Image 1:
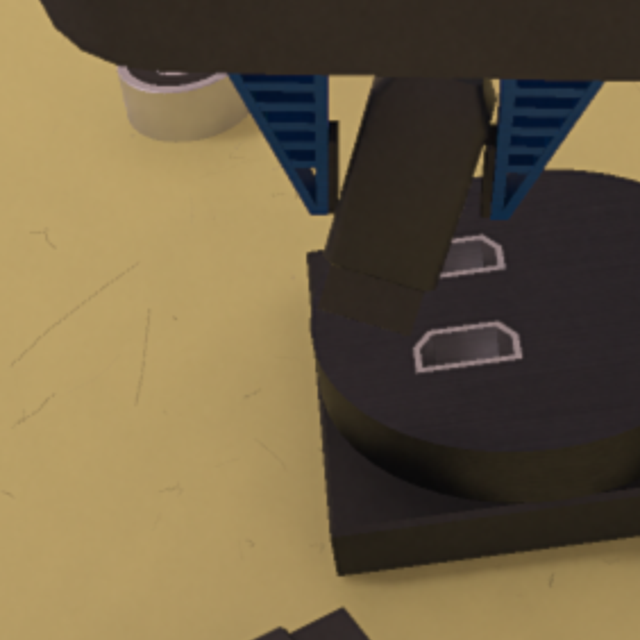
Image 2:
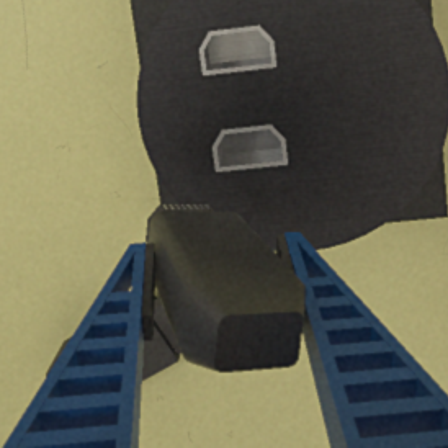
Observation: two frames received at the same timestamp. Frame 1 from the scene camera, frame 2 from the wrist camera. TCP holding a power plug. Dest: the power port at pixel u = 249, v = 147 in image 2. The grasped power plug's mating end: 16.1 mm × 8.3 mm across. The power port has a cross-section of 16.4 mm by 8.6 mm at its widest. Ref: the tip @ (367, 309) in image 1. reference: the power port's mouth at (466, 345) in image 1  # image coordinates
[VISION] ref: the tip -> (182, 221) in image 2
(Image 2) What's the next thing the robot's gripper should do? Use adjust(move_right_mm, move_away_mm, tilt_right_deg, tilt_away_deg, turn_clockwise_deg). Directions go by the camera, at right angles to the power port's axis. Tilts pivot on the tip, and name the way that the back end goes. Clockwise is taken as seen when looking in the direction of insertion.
adjust(12.2, -14.1, -19, 8, -14)
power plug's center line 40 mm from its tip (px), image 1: (428, 113)
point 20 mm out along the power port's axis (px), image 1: (455, 257)
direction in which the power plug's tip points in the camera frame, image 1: [-0.21, 0.75, 0.62]
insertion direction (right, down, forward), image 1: [0.15, 0.74, 0.65]
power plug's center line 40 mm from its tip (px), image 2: (238, 309)
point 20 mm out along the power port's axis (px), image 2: (247, 175)
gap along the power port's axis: 19 mm
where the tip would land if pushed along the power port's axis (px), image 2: (192, 190)
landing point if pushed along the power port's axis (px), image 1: (380, 394)
